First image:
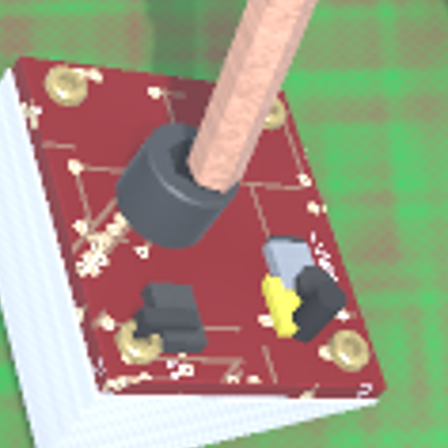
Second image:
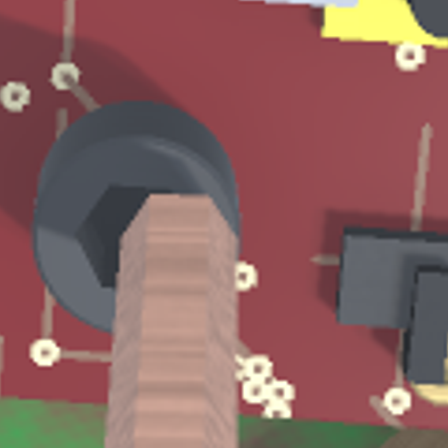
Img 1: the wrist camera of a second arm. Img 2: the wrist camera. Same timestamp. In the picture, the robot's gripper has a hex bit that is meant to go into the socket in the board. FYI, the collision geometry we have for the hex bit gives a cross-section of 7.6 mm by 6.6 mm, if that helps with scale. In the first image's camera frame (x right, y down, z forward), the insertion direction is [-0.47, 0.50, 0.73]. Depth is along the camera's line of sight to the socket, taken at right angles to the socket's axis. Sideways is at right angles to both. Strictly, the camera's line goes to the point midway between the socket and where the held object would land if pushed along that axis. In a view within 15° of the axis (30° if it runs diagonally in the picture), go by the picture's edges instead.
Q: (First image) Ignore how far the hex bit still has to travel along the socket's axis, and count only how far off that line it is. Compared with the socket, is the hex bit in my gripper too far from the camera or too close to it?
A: It's too close to the camera.
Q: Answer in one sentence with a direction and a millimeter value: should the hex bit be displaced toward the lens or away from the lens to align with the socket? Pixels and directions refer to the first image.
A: It should be displaced 1.2 mm away from the lens.
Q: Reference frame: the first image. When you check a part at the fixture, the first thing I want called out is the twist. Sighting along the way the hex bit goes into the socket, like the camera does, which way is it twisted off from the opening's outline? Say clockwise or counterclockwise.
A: counterclockwise
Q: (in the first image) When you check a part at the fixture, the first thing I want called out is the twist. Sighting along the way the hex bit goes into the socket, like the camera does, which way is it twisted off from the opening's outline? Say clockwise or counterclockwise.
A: counterclockwise
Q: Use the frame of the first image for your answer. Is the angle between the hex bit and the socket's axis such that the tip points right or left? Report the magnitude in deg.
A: Right, 10.6°
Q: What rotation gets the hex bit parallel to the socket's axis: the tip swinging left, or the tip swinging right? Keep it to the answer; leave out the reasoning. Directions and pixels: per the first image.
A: Left
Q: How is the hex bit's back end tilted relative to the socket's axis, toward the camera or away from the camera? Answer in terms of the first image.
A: Toward
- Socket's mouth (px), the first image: (194, 162)
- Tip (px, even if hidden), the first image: (213, 171)
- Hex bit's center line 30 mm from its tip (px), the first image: (275, 18)
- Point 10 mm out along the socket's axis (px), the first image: (230, 116)
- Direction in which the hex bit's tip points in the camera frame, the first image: [-0.24, 0.49, 0.83]
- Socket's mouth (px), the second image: (136, 238)
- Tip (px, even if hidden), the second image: (179, 235)
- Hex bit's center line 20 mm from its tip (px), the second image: (172, 407)
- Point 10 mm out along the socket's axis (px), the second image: (135, 284)
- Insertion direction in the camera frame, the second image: [0.00, -0.26, 0.97]
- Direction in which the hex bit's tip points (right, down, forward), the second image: [0.03, -0.49, 0.87]
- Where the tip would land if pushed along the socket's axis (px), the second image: (179, 226)
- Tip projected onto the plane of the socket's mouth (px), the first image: (206, 180)
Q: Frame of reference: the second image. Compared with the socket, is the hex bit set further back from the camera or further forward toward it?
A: Further forward
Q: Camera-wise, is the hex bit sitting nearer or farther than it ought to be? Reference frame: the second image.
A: nearer
